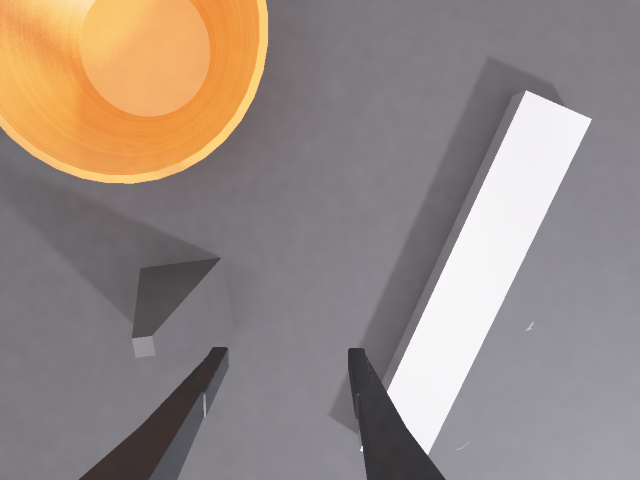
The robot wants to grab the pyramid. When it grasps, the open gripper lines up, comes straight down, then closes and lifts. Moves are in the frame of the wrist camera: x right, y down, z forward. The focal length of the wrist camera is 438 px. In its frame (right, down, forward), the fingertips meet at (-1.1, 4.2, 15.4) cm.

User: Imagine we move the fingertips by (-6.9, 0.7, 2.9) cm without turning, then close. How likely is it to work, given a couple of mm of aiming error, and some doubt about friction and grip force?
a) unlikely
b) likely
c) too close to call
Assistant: c
